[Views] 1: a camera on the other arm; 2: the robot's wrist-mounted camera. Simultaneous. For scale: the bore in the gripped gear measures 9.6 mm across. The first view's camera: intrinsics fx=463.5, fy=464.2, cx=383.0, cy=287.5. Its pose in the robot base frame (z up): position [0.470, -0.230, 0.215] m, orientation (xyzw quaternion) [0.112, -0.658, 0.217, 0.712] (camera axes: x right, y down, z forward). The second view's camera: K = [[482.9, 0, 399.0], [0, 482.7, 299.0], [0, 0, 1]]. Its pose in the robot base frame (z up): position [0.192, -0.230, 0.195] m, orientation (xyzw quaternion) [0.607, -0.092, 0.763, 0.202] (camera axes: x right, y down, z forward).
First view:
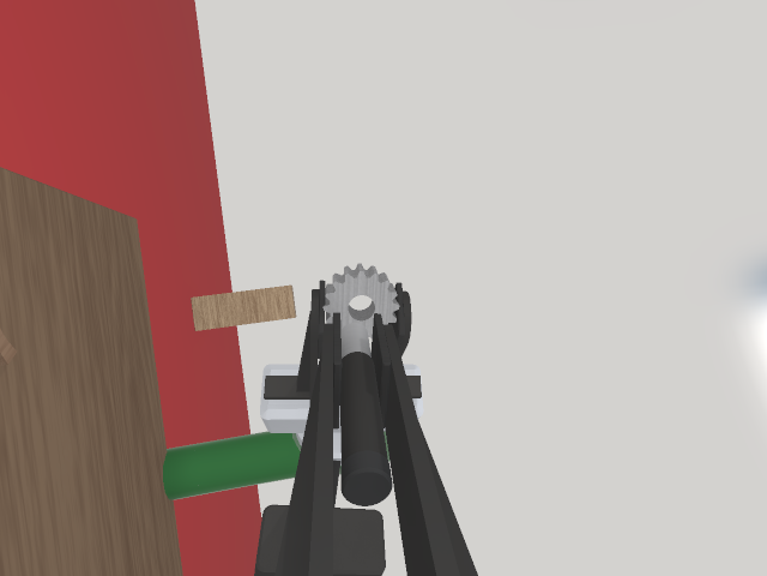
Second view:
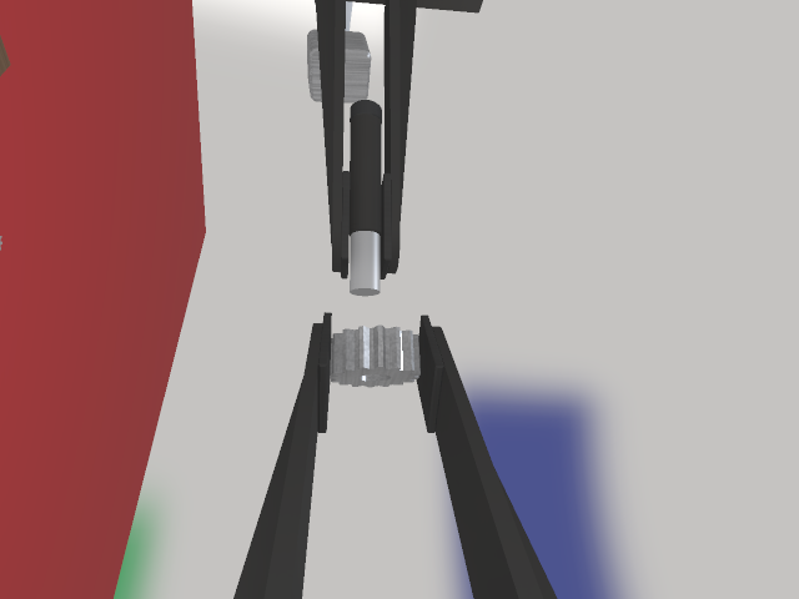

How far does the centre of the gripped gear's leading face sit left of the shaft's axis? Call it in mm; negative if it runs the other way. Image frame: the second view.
-2.9

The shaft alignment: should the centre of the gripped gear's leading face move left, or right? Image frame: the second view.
Left

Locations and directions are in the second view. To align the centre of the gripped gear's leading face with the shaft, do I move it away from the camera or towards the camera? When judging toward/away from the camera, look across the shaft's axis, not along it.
Towards

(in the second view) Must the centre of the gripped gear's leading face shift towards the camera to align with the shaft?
Yes

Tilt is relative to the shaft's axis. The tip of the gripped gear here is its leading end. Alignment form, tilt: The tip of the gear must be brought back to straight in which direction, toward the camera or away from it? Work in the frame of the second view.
The tip must be brought back 8° toward the camera.

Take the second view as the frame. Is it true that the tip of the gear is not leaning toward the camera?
Yes

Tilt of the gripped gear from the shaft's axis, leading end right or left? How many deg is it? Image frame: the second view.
Left, 1 deg
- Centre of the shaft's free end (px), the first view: [354, 335]
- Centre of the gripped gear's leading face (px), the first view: [361, 308]
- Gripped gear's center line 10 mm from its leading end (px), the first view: [360, 299]
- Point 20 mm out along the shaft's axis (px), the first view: [351, 308]
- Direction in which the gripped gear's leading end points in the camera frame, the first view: [0.10, 0.28, -0.95]
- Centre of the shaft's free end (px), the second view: [364, 292]
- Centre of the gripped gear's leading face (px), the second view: [374, 339]
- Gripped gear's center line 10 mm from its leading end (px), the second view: [374, 371]
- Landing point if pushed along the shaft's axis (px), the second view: [374, 295]
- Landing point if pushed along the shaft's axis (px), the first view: [364, 327]

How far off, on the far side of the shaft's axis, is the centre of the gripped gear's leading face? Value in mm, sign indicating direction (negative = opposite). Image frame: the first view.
-2.6

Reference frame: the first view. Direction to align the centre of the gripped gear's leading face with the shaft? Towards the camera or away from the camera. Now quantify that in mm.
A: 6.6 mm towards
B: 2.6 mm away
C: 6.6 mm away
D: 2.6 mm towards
B
